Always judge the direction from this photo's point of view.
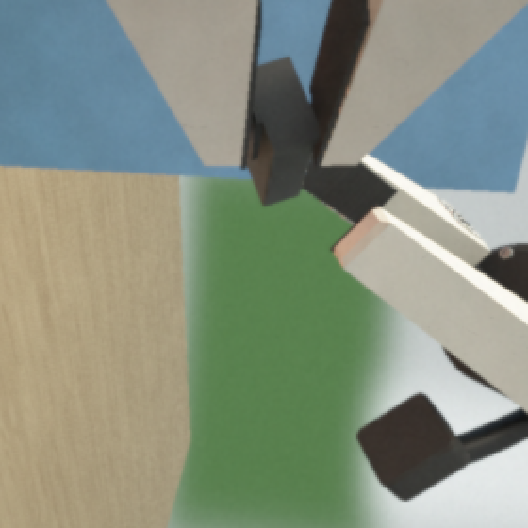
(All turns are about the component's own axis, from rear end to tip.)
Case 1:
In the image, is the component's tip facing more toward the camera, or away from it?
Away
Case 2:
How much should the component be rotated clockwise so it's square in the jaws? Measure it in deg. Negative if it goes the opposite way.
18
